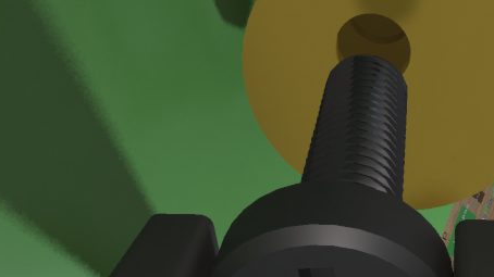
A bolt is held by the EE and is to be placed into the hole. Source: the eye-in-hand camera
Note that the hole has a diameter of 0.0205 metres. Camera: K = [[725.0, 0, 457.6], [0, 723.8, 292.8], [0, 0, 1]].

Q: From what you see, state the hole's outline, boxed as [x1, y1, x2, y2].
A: [335, 13, 410, 85]

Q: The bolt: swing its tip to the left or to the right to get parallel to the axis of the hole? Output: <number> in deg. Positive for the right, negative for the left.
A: 1

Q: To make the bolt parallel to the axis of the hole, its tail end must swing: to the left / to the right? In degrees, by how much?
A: 1° left

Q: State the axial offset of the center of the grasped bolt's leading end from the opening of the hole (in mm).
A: 30

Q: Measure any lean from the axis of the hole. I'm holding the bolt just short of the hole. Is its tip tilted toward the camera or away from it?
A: Away from the camera.

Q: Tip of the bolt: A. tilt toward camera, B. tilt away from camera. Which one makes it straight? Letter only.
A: A

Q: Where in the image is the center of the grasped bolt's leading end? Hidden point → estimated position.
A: (366, 92)

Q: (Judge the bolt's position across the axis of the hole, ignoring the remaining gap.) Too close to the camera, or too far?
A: Too close.

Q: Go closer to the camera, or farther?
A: Farther.

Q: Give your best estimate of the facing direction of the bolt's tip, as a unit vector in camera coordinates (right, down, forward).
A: [-0.03, -0.65, 0.76]

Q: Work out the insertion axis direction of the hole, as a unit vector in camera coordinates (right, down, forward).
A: [0.00, -0.68, 0.73]

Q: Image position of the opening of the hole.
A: (373, 50)

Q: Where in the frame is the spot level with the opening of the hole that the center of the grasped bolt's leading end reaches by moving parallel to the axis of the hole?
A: (377, 39)

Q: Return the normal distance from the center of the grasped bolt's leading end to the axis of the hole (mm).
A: 4
